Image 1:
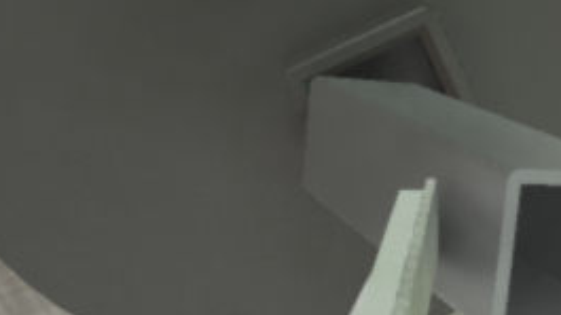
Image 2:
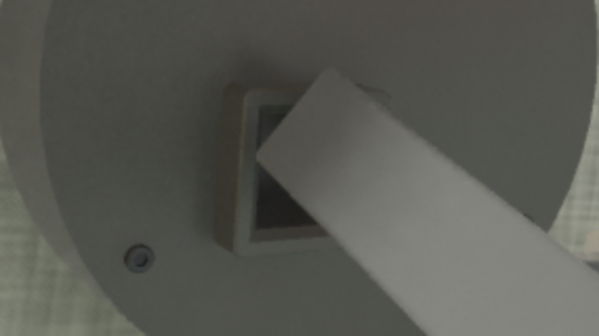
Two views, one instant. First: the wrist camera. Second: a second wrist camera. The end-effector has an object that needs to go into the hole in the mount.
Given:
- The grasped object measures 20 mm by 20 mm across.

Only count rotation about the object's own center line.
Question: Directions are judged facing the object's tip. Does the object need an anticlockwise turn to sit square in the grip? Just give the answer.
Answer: No
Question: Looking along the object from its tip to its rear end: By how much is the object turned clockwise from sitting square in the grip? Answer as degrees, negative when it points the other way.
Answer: -8.1
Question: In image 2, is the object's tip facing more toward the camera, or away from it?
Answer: Away
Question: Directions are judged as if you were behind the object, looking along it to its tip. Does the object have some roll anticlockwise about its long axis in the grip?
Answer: No
